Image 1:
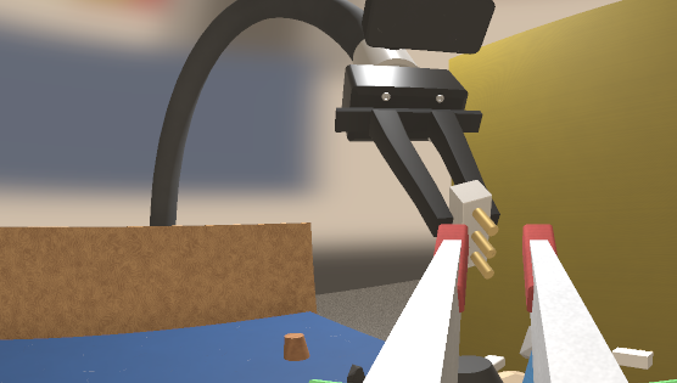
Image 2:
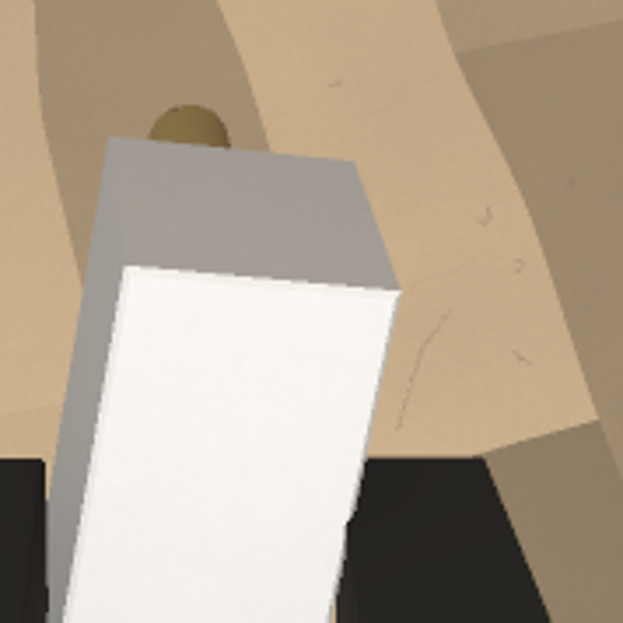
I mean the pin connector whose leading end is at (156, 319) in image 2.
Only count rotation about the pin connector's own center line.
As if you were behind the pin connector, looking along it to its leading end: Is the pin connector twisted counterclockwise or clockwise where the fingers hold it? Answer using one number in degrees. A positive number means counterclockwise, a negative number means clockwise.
-9

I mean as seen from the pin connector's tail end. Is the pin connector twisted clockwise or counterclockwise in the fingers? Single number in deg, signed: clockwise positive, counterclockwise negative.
9

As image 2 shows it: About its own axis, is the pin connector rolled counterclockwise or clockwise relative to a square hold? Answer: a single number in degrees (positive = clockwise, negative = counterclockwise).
9

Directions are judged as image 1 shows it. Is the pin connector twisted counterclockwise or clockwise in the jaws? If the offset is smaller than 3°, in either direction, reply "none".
counterclockwise
